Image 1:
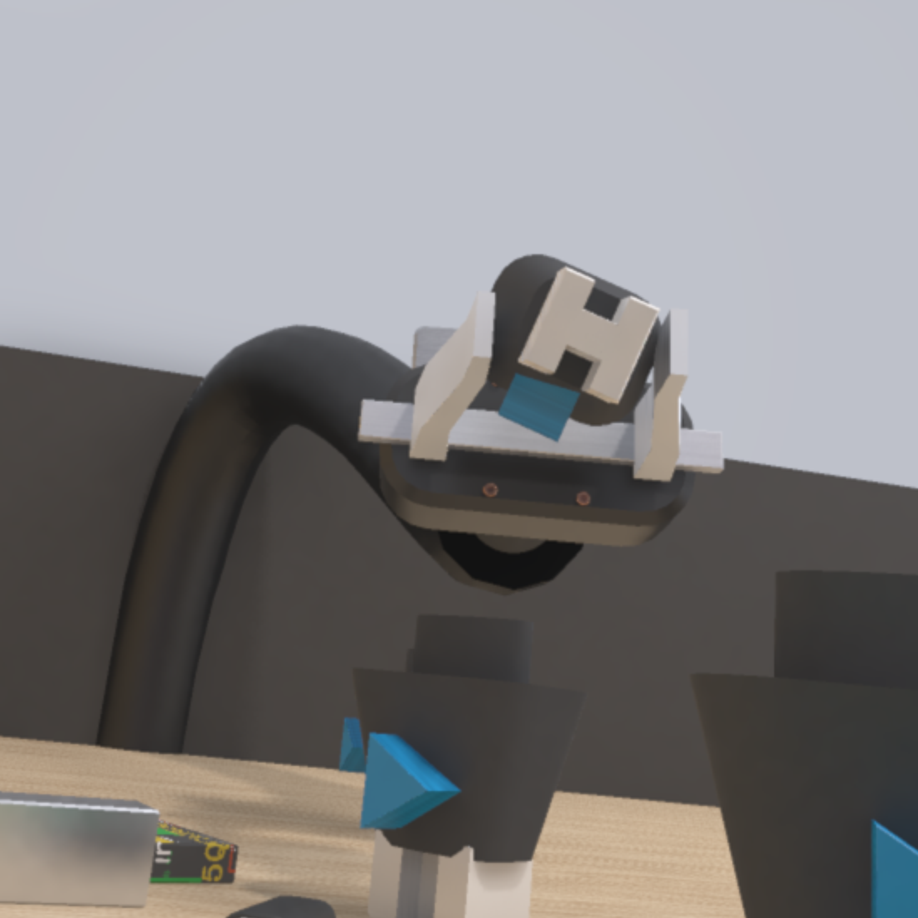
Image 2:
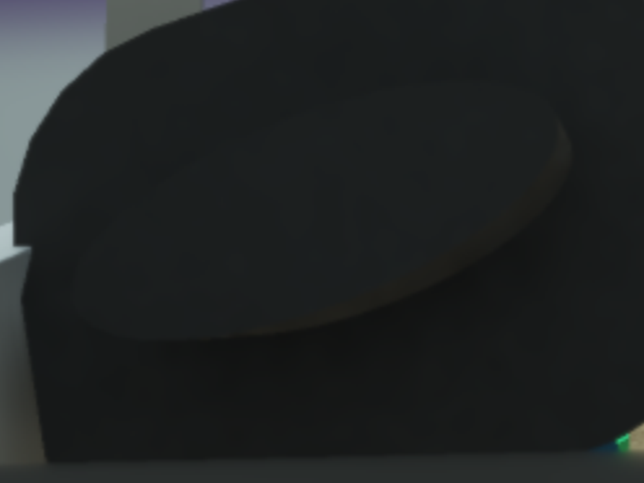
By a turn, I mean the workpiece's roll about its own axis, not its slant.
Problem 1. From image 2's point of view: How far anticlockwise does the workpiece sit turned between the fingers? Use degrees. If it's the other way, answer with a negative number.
19
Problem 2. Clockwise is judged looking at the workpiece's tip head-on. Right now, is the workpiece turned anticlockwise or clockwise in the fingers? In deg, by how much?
clockwise, 19°
